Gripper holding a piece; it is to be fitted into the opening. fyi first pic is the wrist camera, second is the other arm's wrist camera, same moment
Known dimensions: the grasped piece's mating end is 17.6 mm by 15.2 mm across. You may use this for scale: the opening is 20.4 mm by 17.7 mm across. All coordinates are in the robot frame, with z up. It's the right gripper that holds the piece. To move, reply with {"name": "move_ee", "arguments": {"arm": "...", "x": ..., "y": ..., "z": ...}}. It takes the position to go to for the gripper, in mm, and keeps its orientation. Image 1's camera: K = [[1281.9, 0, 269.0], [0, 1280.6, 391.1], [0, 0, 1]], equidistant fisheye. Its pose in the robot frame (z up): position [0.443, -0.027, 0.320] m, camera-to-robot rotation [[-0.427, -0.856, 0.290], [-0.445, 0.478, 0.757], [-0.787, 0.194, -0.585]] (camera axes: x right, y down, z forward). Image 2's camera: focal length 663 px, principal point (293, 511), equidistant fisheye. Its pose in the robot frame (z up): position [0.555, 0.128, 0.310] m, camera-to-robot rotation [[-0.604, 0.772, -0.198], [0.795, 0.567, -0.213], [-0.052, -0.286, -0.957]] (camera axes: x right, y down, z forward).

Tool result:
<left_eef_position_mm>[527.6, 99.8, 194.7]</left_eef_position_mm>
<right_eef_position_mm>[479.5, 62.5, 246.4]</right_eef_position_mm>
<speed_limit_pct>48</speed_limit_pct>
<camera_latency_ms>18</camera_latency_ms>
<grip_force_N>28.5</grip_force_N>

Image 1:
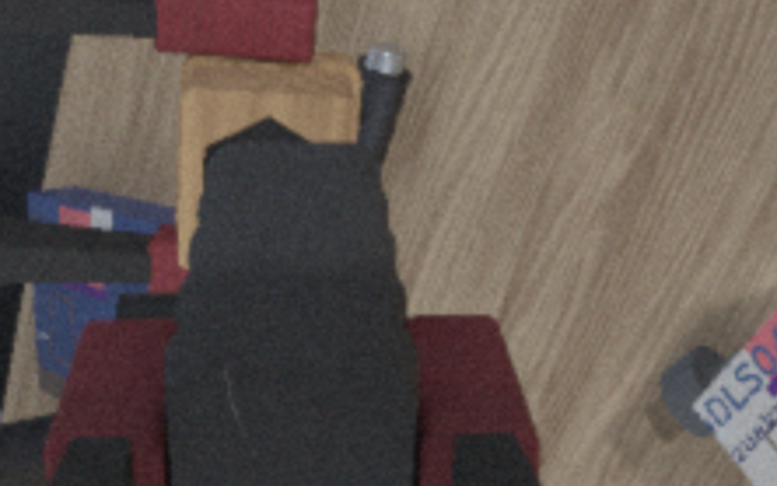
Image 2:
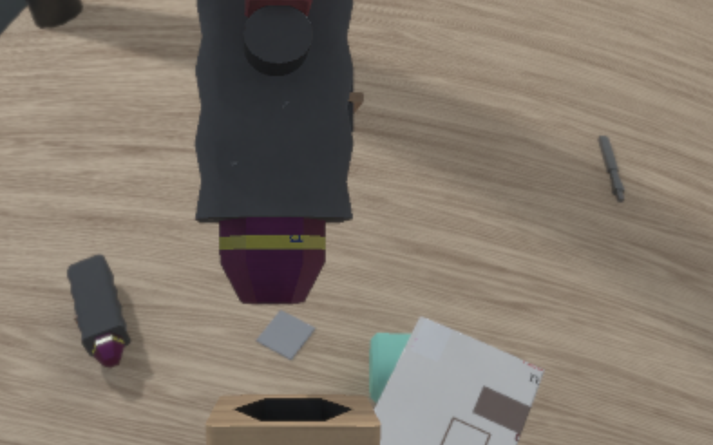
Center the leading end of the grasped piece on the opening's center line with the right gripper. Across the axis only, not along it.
{"name": "move_ee", "arguments": {"arm": "right", "x": 479.2, "y": 66.7, "z": 249.1}}
